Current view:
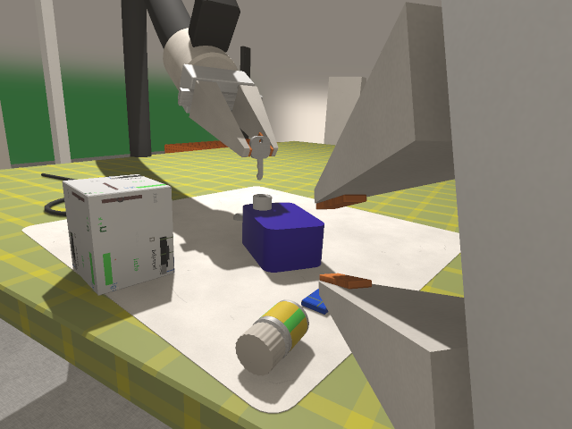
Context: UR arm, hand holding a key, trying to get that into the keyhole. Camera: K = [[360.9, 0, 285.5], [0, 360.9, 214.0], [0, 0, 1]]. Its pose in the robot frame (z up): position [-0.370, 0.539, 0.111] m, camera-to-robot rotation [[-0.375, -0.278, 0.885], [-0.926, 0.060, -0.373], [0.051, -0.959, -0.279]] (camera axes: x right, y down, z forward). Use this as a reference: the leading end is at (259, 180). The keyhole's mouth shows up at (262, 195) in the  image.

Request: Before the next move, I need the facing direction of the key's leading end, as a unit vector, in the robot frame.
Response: [0.00, -0.01, -1.00]
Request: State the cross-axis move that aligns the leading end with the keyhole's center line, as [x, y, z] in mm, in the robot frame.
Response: [-10.1, -0.2, 0.0]
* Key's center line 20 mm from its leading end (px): (259, 158)
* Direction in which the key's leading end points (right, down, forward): [-0.04, 0.96, 0.28]
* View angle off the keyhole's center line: 77°
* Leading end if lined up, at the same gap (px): (263, 182)
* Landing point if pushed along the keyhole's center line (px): (258, 193)
